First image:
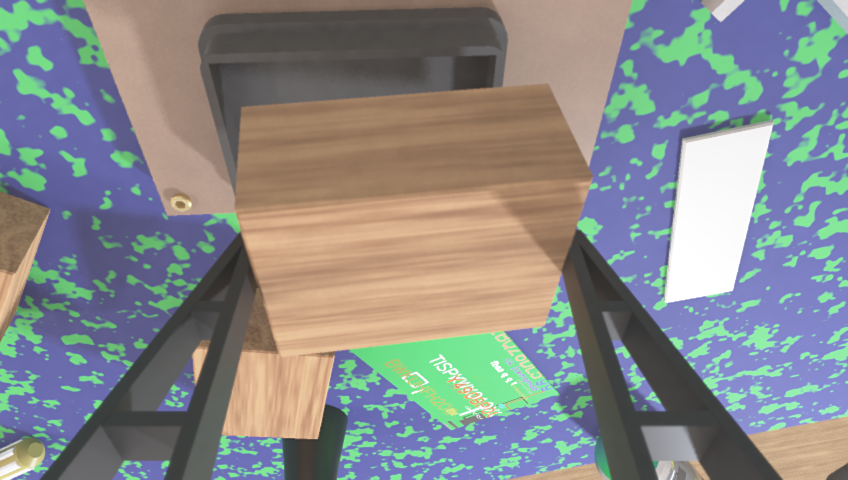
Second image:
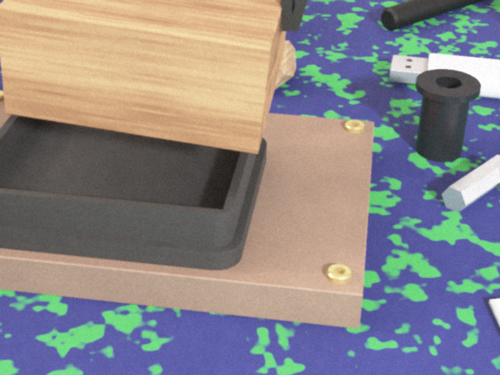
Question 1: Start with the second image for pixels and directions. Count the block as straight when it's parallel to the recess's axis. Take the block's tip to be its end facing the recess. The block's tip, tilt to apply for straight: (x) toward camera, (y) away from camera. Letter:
x
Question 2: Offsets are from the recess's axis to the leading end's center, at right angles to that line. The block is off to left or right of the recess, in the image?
Right
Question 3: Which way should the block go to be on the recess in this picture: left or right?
left
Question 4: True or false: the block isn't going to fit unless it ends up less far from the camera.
True
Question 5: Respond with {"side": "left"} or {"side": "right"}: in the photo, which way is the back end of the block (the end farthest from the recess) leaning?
{"side": "right"}
